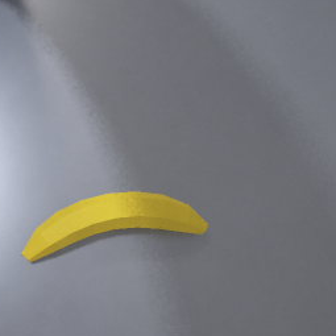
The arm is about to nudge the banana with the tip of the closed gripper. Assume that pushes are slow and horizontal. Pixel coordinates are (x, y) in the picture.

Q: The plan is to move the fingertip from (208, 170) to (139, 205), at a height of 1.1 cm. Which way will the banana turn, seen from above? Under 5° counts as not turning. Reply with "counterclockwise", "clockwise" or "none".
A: clockwise
